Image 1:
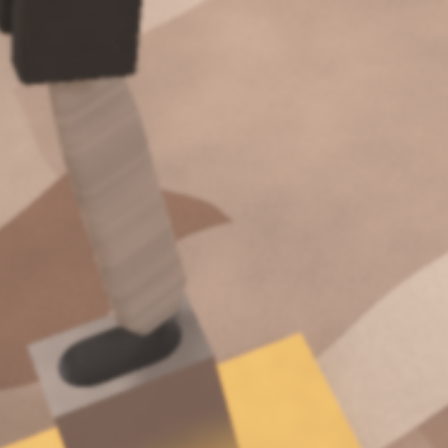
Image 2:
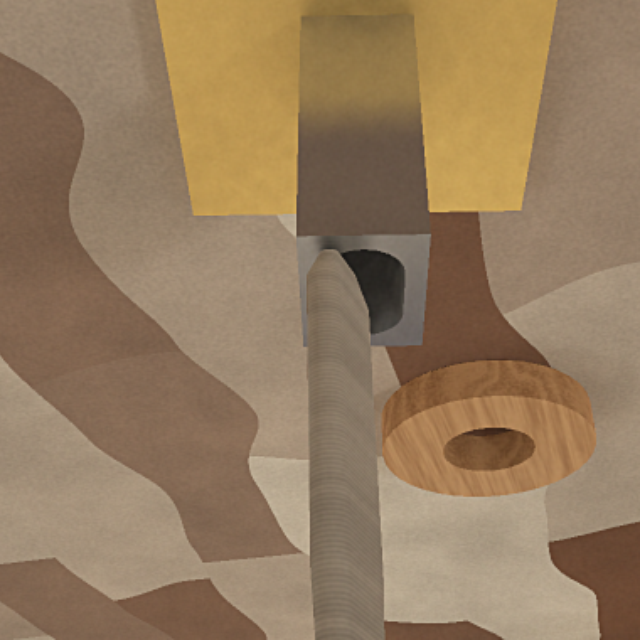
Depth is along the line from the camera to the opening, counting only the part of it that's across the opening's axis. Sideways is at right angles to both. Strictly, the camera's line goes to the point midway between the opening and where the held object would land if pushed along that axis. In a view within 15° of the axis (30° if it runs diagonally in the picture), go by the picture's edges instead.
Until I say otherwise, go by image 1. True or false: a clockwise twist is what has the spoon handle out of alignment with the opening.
False

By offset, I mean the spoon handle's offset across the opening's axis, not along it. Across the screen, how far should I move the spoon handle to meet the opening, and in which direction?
6.1 mm to the left

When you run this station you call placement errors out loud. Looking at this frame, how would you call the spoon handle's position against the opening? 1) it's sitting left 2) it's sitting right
2

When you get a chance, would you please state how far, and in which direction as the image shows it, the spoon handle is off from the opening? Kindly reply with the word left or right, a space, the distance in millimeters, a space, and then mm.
right 6.1 mm

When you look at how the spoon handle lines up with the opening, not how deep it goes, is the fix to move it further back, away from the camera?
No

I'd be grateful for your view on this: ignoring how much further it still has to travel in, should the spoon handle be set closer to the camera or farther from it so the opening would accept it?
closer

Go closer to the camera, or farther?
Closer.
